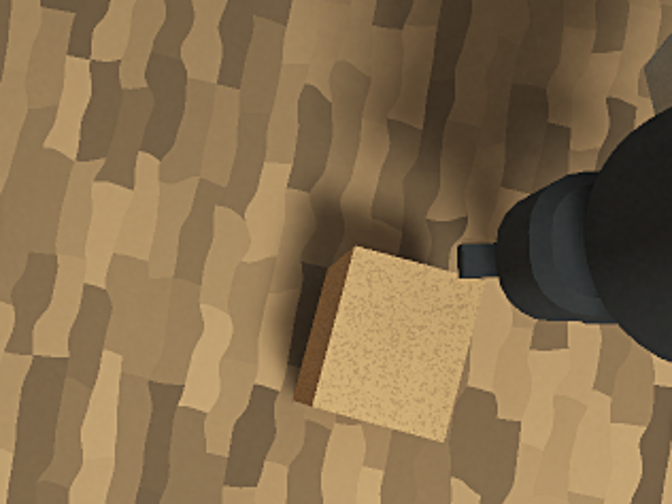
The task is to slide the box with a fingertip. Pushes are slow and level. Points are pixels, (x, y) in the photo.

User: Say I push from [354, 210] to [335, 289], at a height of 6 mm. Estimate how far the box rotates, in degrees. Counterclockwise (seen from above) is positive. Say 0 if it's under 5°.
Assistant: 21
